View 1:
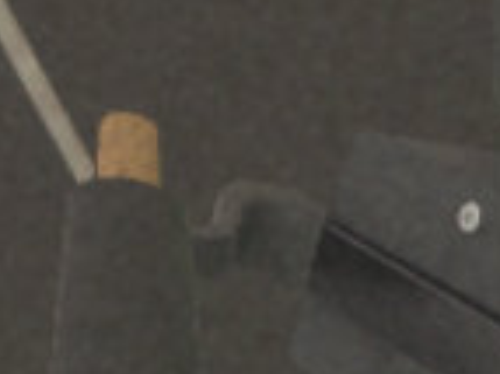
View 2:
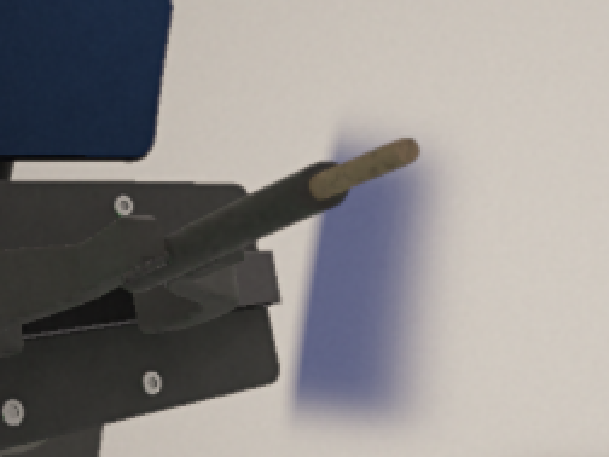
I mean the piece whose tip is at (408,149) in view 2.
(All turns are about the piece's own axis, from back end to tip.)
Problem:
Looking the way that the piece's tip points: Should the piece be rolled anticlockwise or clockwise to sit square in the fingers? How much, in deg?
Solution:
17° anticlockwise

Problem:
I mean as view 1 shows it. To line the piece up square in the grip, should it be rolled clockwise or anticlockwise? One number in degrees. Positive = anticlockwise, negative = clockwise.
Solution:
+17

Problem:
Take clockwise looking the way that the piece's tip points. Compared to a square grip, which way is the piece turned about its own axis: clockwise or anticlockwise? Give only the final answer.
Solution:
clockwise

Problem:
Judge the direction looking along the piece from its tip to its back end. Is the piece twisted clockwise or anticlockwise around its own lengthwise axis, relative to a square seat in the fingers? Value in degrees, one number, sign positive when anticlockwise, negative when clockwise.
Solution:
+17

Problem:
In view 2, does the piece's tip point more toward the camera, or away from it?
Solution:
toward
